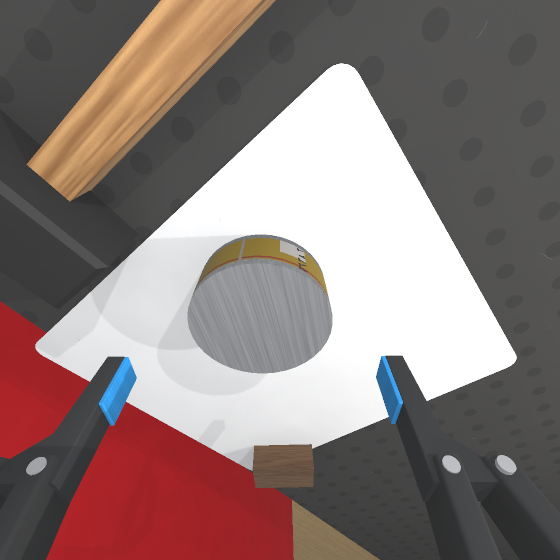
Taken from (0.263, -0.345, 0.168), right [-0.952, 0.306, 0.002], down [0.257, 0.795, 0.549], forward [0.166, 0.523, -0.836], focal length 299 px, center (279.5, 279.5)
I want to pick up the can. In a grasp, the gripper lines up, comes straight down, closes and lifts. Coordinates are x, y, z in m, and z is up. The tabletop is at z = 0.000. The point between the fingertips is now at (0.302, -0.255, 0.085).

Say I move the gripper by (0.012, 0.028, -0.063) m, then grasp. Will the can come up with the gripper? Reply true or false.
true
